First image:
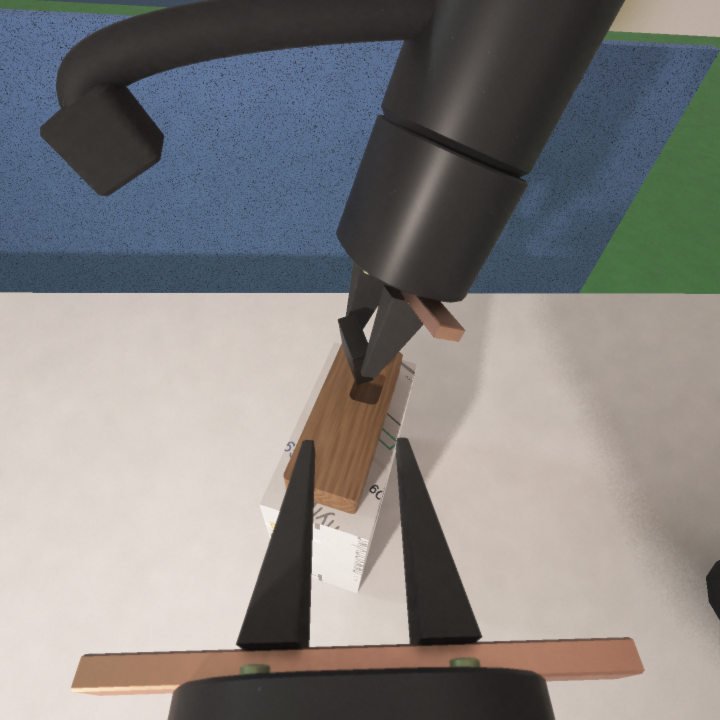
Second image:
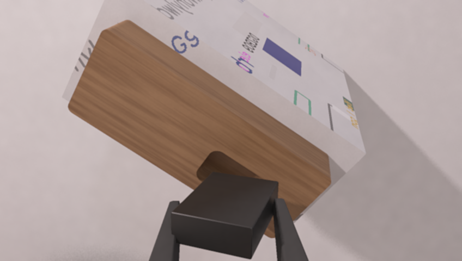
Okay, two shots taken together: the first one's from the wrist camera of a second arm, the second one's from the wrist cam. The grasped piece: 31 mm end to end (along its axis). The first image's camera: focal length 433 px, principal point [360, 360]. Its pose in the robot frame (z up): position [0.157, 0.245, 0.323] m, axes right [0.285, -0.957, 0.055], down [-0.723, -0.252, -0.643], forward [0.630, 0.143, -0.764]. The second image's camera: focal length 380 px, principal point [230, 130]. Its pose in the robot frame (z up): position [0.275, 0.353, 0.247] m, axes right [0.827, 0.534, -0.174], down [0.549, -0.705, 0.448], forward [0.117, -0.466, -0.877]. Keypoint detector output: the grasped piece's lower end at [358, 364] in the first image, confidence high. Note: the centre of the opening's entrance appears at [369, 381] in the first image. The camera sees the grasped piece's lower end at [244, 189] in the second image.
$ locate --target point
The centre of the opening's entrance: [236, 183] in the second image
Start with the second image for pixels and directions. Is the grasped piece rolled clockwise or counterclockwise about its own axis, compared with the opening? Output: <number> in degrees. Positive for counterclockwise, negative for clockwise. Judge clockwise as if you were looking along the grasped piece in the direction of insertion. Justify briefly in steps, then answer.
Across its leading end, its midline runs from [212, 184] to [278, 194]
Matched to the opening, that would run from [217, 166] to [271, 211]
So it's rolled about 35° counterclockwise
=> 35
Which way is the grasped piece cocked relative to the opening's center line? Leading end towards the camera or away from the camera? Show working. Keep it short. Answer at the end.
Leading end at [244, 189]
30 mm back along its center line: [211, 233]
If it were straight, that would be at [228, 251]
The difference has a component of 10.3 px towards the camera
At about 2.65 px/mm, that's 10.3 / 2.65 = 3.9 mm
Its tail end leans asin(3.9 / 30) = 7° that way, so its leading end points away from the camera
=> Away
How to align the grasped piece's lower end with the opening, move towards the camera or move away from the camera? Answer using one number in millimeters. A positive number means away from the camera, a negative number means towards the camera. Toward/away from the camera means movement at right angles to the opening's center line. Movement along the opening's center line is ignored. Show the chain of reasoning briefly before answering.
The second image: leading end at [244, 189], opening at [236, 183]
The first image: leading end at [358, 364], opening at [369, 381]
Let g be the gap along the axis, d the offset away from the second image's camera, and s the offset to the right in the second image
s ≈ 3.2 mm
In the second image it looks 1.2 mm out along the axis: 0.59 g + 0.81 d - 0.02 s = 1.2
In the first image it looks -7.4 mm across the axis (right is positive): 0.98 d - 0.19 s = -7.4
Solving: g = 11.7 mm, d = -6.9 mm
=> 6.9
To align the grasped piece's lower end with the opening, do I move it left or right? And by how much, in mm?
3.2 mm left
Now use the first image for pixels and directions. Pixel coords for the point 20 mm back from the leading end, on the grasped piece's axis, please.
[355, 346]
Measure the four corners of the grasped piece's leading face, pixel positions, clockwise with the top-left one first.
[343, 349], [359, 343], [373, 380], [356, 385]
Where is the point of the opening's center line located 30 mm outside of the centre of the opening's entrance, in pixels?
[373, 346]
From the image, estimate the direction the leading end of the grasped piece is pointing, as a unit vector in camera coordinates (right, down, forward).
[0.06, 0.47, 0.88]
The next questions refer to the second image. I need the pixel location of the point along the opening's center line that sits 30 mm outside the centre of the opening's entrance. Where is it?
[221, 237]
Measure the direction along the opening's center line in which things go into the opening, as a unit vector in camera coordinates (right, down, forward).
[0.17, -0.45, 0.88]
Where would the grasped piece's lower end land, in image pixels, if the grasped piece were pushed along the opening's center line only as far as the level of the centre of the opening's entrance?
[248, 171]
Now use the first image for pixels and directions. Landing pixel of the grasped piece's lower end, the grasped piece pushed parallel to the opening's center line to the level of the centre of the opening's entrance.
[357, 377]
